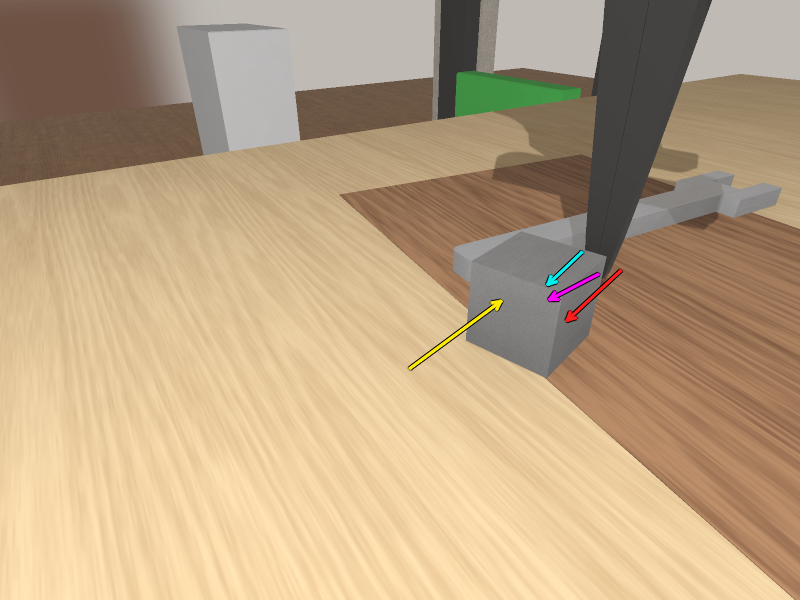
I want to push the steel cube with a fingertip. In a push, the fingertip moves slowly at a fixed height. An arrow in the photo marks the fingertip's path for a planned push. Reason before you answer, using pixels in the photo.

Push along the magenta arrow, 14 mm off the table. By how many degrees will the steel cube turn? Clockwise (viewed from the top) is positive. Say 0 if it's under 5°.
Center of mass: [533, 300]
Path: [598, 274] to [549, 299]
The line of the push goes through the center of mass.
That leaves almost no lever to turn it.
Answer: 0
